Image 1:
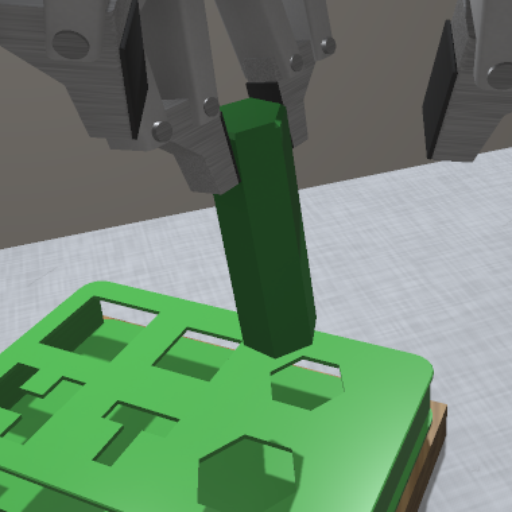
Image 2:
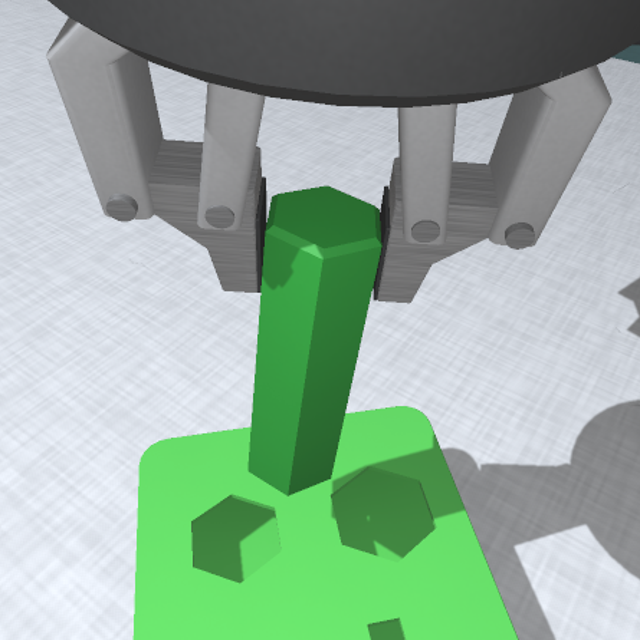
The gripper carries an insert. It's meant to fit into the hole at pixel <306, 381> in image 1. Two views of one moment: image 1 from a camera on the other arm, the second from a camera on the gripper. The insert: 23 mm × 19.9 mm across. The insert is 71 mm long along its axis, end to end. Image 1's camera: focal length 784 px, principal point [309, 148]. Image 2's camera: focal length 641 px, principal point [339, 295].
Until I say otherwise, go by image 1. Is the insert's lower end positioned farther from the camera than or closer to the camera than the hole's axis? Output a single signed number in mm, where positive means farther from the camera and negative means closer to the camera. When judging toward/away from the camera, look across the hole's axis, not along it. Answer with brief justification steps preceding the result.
Image 1: tip at [281, 334], hole at [306, 381]
Image 2: tip at [290, 457], hole at [235, 536]
Let g be the gap along the axis, d the offset away from image 1's camera, and s the offset to the right in image 1
s ≈ -6.7 mm
In image 1 it looks 13.8 mm out along the axis: 0.76 g + 0.65 d + 0.01 s = 13.8
In image 2 it looks 15.5 mm across the axis (right is positive): -0.9 d - 0.44 s = 15.5
Solving: g = 30.2 mm, d = -13.9 mm
Final answer: -13.9

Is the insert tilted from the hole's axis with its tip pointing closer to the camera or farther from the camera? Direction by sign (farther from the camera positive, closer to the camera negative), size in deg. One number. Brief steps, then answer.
If it were straight, the insert would be seen about 53° from end-on
It's seen about 49° from end-on
Its top leans 53 - 49 = 4° closer to the camera, so its tip points farther from the camera
Final answer: 4

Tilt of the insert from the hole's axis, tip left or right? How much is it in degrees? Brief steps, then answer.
Tip at [281, 334]
50 mm back along its center line: [255, 188]
If it were straight, that would be at [269, 180]
The difference has a component of 14.1 px left
At about 3.79 px/mm, that's 14.1 / 3.79 = 3.7 mm
Its top leans asin(3.7 / 50) = 4° that way, so its tip points right
Final answer: 4° right

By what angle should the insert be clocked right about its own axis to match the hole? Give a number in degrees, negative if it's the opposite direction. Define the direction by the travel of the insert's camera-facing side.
13
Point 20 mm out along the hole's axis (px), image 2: [230, 493]
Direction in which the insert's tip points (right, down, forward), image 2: [-0.13, 0.76, 0.64]
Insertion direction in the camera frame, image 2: [-0.04, 0.78, 0.63]
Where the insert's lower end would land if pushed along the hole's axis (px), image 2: [292, 524]
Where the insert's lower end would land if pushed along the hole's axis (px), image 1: [287, 414]

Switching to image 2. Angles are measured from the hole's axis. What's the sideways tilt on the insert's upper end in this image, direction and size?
Right, 5°

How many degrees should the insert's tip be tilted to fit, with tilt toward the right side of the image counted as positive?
5°
